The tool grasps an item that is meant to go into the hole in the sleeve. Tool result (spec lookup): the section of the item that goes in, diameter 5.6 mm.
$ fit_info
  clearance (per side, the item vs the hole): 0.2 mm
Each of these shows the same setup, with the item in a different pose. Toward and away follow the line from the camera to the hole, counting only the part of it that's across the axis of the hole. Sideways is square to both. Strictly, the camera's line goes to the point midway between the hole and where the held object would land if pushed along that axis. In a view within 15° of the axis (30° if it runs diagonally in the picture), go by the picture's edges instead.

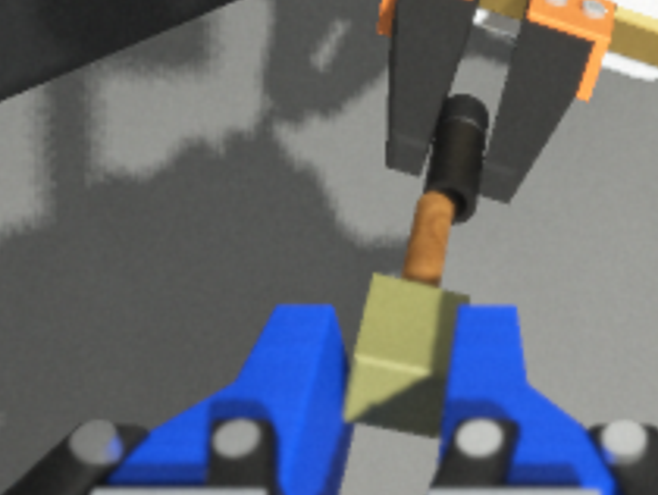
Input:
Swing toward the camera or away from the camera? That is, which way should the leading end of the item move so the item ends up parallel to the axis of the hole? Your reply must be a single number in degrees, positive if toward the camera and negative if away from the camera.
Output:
0
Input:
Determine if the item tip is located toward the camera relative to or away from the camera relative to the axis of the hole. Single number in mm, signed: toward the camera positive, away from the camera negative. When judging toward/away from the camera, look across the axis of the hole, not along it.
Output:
7
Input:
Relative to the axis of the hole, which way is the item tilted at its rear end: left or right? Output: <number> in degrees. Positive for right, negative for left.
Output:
0
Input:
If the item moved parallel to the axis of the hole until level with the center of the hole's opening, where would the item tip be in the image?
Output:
(442, 164)

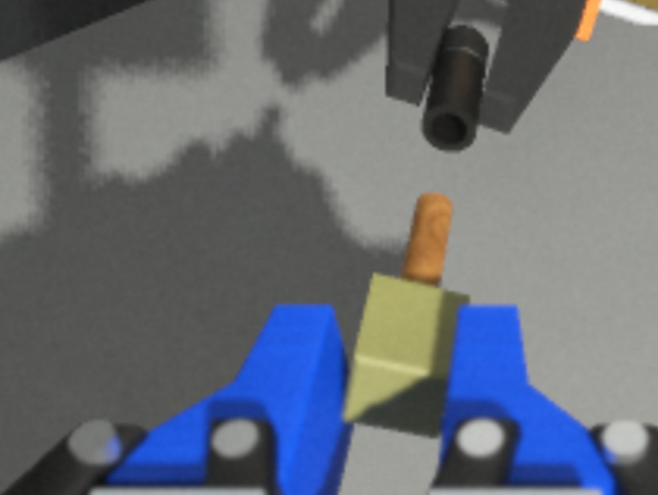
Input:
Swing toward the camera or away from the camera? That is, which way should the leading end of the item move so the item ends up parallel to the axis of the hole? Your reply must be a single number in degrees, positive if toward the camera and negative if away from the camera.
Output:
0
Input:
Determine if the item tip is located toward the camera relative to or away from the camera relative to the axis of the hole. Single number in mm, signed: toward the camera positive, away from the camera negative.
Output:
0
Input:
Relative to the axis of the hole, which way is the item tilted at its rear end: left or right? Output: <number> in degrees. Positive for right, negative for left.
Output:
0
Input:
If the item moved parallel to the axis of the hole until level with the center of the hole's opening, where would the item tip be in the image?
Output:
(448, 129)

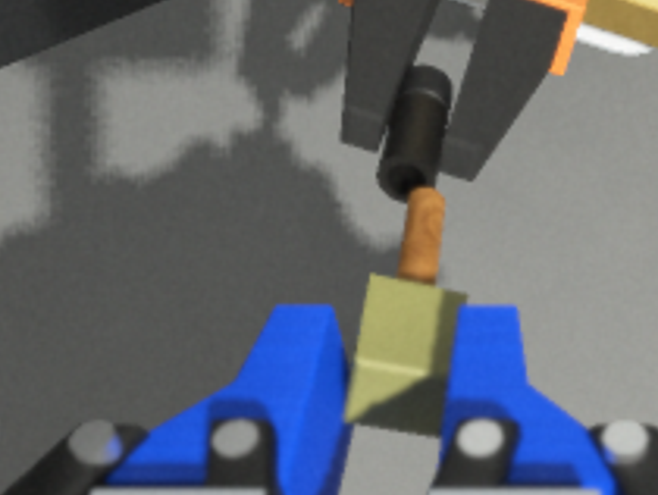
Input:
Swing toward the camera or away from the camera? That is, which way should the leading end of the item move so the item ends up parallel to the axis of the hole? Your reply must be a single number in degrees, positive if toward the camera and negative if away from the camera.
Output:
-1
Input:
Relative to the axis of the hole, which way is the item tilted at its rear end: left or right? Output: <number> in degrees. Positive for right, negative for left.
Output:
2
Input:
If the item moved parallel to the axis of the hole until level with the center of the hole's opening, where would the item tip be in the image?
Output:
(430, 182)

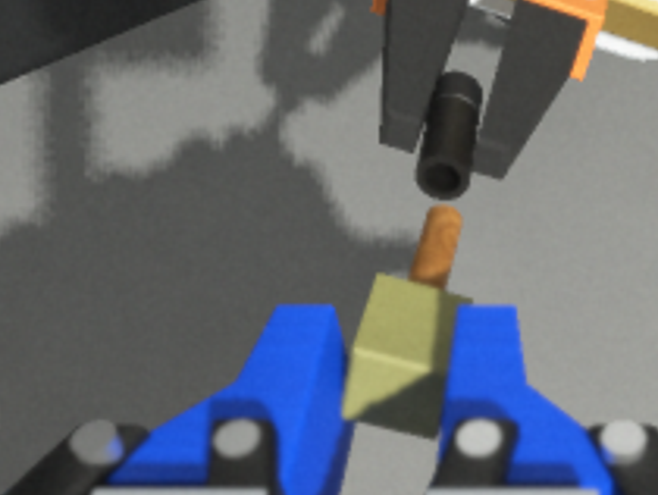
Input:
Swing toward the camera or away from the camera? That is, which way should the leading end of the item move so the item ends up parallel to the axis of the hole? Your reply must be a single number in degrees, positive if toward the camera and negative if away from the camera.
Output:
4
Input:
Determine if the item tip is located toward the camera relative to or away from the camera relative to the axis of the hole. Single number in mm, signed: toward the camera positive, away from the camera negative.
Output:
4
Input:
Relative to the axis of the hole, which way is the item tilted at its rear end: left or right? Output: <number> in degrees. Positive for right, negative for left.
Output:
-3
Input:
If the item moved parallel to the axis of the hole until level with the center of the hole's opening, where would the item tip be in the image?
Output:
(454, 160)

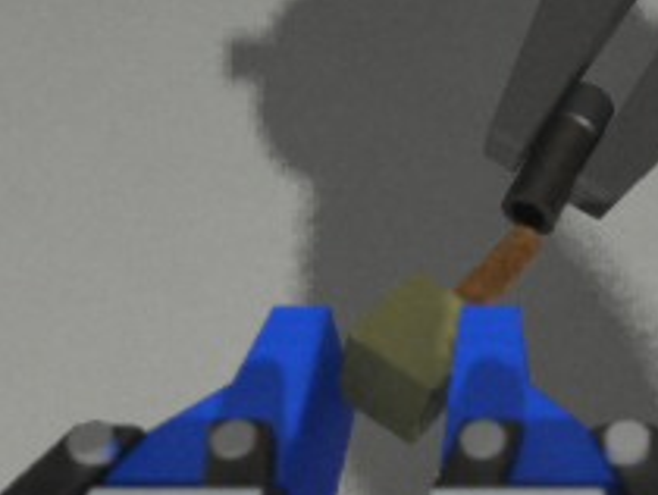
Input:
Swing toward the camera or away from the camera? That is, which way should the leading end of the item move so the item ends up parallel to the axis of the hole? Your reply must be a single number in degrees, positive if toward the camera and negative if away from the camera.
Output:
16
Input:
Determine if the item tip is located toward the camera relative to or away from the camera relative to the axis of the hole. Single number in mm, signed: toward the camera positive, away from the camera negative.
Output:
1
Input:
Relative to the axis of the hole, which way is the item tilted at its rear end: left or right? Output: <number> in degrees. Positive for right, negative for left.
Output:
-11
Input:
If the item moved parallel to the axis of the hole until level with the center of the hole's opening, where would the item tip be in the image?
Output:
(538, 217)
